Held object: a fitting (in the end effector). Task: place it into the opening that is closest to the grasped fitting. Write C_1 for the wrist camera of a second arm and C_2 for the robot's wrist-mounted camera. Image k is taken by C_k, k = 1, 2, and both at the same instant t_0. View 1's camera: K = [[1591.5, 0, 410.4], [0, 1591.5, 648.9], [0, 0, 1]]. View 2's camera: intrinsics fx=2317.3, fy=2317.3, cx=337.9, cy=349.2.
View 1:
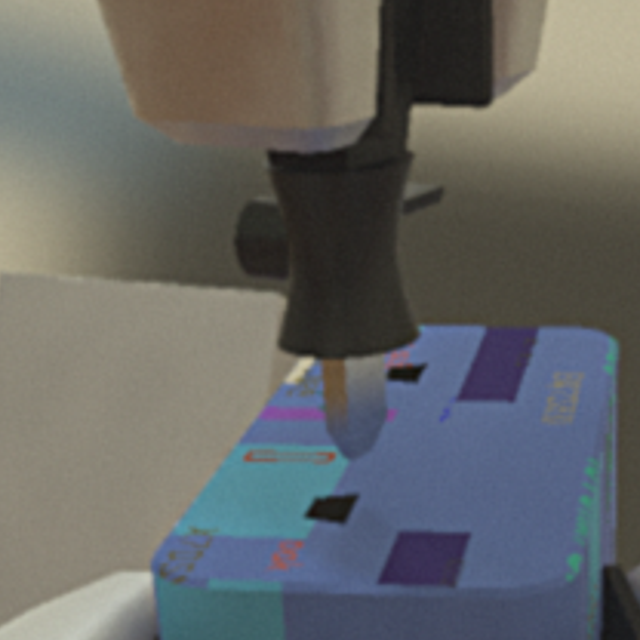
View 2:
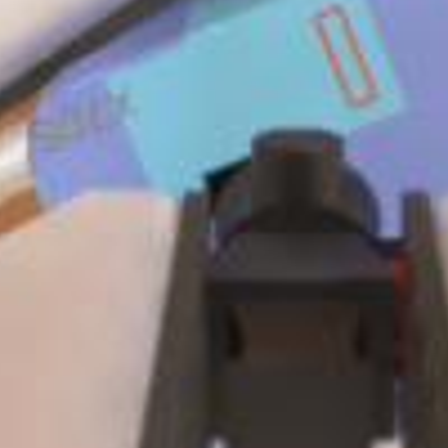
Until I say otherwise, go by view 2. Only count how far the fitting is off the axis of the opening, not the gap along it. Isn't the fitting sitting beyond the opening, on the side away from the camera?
No
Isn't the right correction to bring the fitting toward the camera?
No
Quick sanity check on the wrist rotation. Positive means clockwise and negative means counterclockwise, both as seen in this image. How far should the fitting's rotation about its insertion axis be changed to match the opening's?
-22°
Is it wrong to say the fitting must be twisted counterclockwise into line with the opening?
No
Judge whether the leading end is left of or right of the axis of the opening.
Right
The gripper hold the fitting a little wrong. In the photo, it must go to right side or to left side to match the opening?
Left side
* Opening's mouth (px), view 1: (330, 508)
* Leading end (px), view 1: (355, 454)
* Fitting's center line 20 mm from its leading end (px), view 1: (340, 190)
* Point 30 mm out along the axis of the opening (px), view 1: (303, 92)
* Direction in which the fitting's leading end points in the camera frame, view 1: [0.04, 0.89, 0.45]
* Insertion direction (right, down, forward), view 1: [0.04, 0.89, 0.46]
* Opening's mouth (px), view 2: (238, 184)
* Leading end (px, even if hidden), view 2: (298, 188)
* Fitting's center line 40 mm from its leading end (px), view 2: (298, 381)
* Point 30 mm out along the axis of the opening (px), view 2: (224, 316)
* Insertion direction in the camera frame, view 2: [-0.01, -0.33, 0.94]
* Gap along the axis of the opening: 3 mm
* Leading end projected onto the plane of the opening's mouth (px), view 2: (298, 178)
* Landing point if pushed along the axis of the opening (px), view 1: (357, 487)
